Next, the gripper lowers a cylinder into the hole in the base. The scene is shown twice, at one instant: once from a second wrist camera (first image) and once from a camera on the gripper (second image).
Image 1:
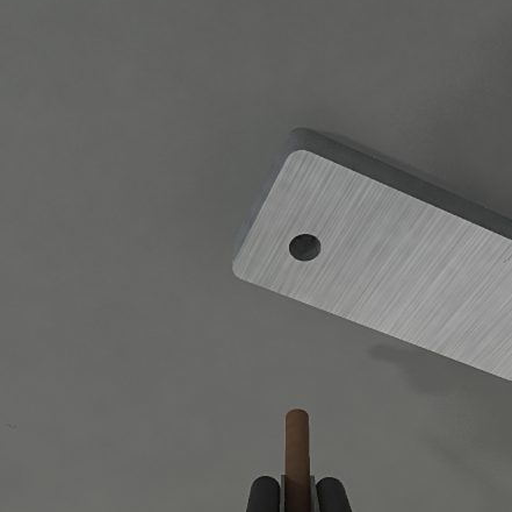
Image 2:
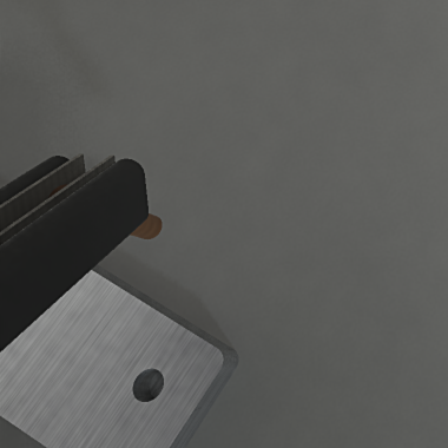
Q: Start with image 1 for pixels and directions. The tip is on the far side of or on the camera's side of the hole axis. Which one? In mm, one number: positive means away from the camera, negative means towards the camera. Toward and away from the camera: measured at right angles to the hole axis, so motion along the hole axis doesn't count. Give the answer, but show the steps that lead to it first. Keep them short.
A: Image 1: tip at (297, 416), hole at (305, 247)
Image 2: tip at (150, 227), hole at (148, 385)
Let g be the gap along the axis, d the offset away from image 1's camera, and s the offset to the right in image 1
s ≈ -1.8 mm
In image 1 it looks 31.5 mm out along the axis: 0.56 g + 0.83 d + 0.01 s = 31.5
In image 2 it looks -26.9 mm across the axis (down is positive): -1.0 d - 0.06 s = -26.9
Solving: g = 16.3 mm, d = 27.0 mm
Answer: 27.0
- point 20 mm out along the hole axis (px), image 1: (306, 319)
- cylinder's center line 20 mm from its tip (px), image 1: (297, 502)
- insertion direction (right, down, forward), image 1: [0.05, -0.72, 0.69]
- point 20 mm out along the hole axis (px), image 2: (89, 388)
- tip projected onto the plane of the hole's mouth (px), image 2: (188, 240)
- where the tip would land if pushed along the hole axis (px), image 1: (296, 358)
